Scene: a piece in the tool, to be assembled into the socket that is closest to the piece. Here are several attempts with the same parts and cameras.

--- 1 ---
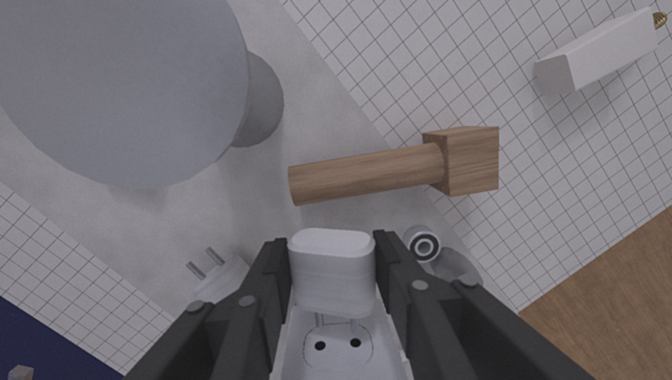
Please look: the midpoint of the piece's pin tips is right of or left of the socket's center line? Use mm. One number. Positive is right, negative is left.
0
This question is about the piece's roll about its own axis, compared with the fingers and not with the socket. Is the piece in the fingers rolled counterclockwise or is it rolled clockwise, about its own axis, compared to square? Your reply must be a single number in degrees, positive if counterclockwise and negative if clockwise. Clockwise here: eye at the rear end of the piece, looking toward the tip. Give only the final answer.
-20
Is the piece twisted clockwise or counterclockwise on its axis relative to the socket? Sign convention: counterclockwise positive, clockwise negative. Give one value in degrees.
-20
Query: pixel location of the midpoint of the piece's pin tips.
x=337, y=328
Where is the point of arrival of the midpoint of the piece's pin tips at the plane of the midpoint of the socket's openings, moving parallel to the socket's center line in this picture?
x=338, y=347

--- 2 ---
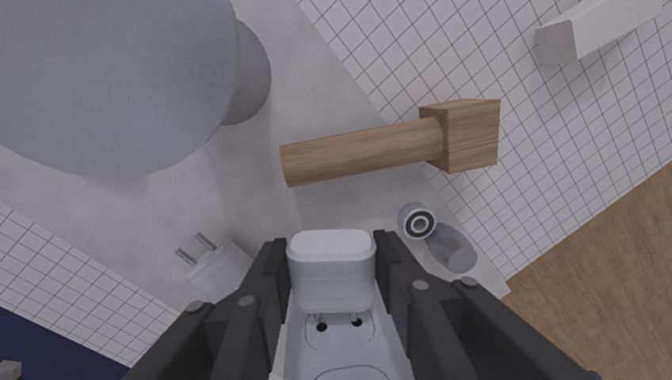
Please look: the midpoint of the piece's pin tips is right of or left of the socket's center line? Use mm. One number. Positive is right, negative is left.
-2
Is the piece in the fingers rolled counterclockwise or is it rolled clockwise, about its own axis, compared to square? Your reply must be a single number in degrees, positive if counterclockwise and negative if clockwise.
-4
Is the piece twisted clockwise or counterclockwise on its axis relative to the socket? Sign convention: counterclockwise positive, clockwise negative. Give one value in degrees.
-8
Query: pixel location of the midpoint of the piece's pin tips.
x=335, y=318
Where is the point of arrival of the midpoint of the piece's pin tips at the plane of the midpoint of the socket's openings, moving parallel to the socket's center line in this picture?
x=336, y=322

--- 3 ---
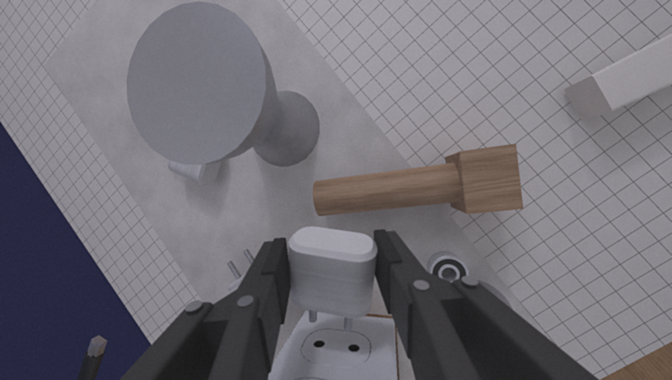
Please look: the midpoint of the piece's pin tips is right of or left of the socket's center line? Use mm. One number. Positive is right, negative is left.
-3
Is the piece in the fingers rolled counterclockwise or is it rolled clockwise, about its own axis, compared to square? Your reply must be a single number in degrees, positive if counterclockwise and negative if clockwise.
-16
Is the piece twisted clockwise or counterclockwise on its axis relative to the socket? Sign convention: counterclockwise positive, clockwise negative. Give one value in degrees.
-1
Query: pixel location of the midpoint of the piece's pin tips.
x=330, y=323
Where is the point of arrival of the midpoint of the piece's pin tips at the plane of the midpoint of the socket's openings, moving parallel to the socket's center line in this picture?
x=330, y=348

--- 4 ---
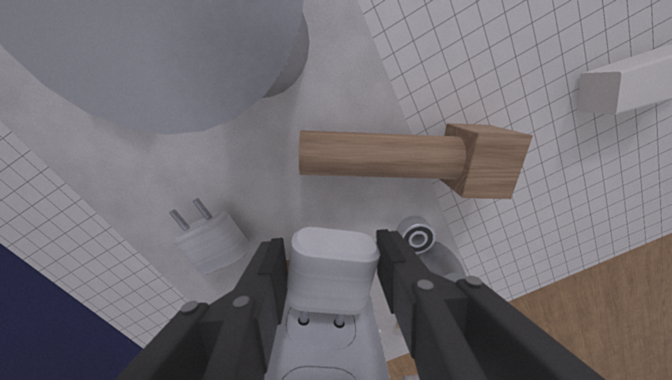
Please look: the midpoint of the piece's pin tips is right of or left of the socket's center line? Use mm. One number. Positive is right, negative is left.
0
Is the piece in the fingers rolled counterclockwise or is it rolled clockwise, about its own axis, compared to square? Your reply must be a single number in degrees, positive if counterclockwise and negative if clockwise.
-1
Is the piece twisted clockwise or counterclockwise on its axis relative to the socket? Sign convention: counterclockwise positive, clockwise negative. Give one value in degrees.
0
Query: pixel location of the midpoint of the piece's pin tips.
x=321, y=321
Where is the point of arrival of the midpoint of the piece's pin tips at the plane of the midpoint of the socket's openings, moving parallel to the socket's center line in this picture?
x=321, y=321

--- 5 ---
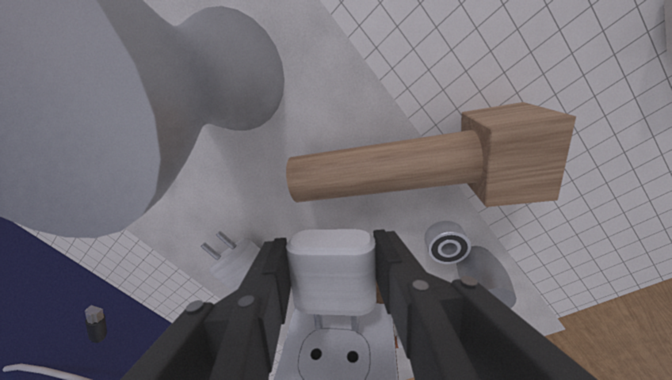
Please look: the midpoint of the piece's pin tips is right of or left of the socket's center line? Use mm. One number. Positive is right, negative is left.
3
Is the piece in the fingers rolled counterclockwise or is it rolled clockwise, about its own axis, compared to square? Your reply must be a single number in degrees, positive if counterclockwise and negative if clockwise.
-10
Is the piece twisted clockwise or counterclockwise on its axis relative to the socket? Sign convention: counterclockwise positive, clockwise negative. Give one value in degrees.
0
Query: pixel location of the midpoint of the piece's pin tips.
x=337, y=328
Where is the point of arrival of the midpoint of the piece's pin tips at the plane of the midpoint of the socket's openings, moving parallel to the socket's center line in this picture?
x=338, y=342

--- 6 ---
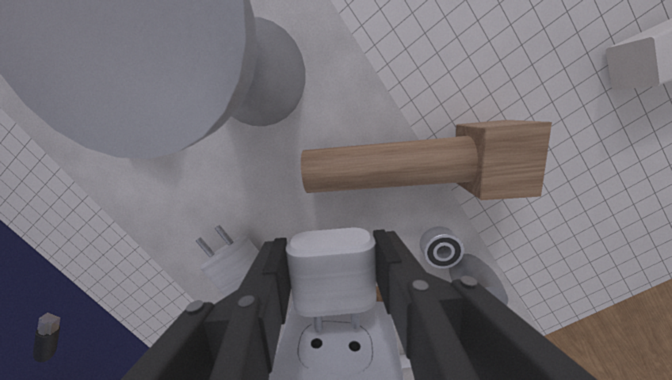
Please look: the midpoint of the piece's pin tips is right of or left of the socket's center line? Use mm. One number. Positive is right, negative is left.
1
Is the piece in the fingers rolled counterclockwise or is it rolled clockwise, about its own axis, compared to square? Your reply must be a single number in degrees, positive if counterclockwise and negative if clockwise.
0
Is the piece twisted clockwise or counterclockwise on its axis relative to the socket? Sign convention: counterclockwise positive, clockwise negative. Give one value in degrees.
7
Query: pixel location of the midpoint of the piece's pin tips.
x=337, y=328
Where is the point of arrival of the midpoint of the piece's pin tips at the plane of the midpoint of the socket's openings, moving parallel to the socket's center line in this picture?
x=337, y=334

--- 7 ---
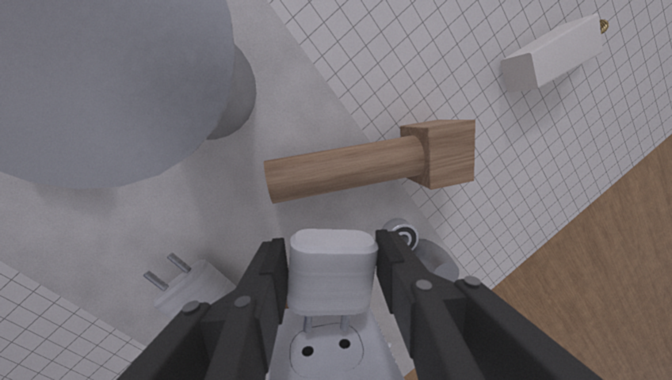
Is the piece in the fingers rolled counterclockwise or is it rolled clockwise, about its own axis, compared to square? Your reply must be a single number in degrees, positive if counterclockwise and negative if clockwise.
5
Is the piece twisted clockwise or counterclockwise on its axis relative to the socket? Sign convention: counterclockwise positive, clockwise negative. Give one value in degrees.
-3
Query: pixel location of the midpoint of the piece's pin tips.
x=325, y=329
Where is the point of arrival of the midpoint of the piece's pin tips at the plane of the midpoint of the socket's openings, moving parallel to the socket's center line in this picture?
x=326, y=342
